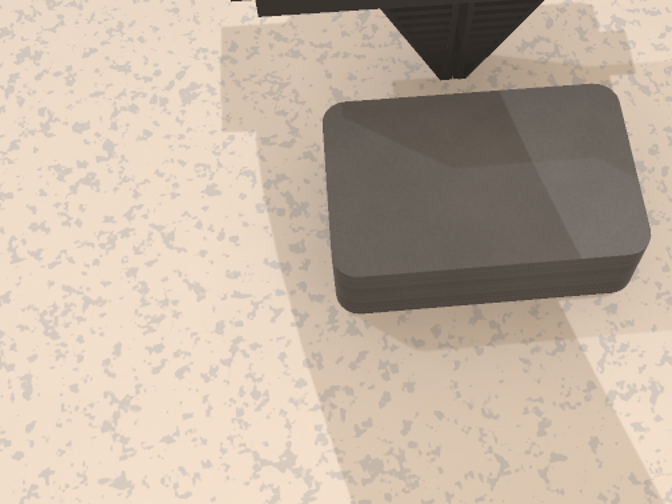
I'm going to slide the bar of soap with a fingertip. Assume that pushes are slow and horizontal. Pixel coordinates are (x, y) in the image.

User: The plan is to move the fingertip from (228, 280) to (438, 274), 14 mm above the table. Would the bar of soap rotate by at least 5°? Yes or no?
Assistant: Yes
